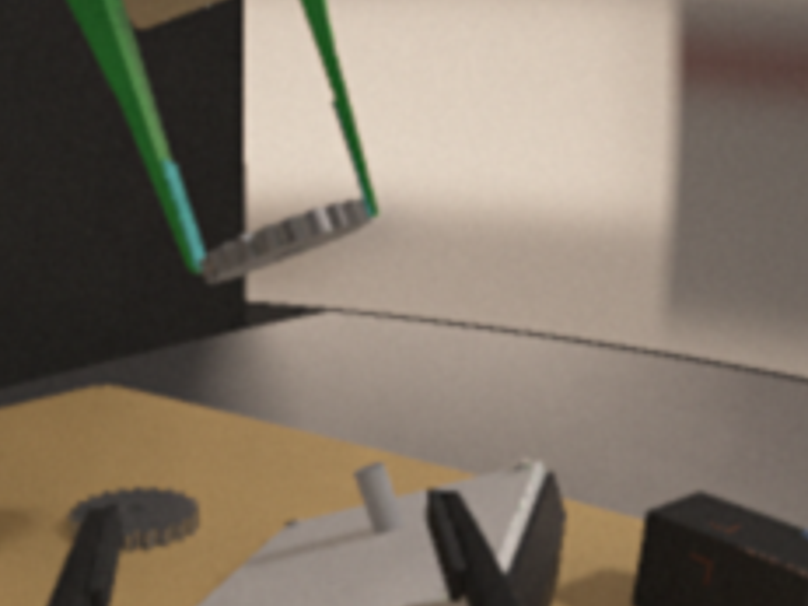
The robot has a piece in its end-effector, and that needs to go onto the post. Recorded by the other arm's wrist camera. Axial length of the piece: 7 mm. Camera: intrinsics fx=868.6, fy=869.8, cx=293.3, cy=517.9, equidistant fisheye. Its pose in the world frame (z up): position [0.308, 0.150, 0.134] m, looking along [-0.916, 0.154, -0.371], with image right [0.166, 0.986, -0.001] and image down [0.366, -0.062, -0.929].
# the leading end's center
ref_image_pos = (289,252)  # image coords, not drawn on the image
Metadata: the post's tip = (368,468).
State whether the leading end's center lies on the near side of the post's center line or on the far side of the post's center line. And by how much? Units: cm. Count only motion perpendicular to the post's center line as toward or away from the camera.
Unclear from this view: somewhere between 1.9 cm to the near side and 0.5 cm to the far side. I'd look again from closer, or from another side.
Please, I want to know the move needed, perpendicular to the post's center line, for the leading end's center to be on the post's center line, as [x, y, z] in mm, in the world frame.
[-0.1, 0.0, 0.0]
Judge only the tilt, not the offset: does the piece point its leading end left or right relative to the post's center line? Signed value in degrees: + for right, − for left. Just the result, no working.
1
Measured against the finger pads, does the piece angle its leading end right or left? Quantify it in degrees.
Hard to tell from this view: somewhere between 13° left and 23° right. A closer look or another angle would help.
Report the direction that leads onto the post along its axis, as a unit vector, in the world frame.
[0.20, 0.32, -0.93]
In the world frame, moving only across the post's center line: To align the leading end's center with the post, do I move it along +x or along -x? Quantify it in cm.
Unclear from this view: probably between 1.8 cm -x and 0.3 cm +x. A closer look or another angle would help.
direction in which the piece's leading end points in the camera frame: [0.36, 0.91, 0.21]
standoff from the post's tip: 7.3 cm
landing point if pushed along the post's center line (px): (368,468)
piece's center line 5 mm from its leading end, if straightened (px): (283,237)
